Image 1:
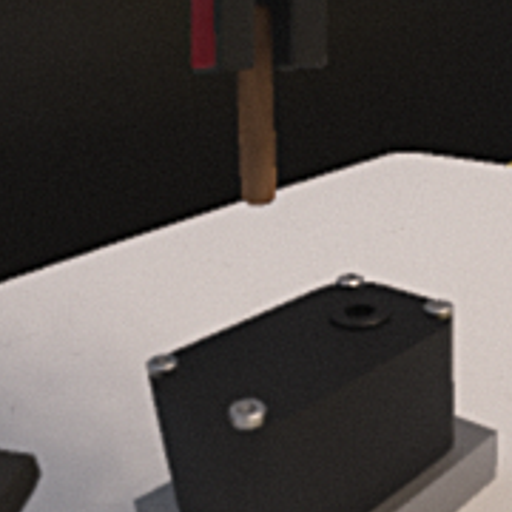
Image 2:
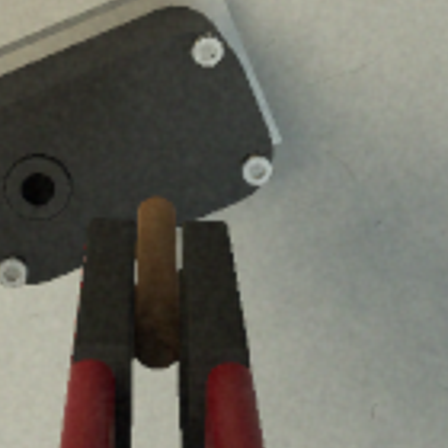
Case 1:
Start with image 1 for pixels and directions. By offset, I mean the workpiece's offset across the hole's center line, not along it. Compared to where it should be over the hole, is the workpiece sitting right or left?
left
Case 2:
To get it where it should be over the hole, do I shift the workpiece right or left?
right
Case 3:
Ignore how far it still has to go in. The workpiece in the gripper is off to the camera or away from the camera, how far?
To the camera, 13.7 mm.
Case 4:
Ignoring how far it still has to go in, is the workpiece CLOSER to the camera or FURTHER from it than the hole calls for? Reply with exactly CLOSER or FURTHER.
CLOSER
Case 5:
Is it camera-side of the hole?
Yes.
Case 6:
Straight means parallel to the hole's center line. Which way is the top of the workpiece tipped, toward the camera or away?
away
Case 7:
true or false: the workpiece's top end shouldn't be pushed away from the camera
true
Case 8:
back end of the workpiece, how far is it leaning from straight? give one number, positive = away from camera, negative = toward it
+8.5°
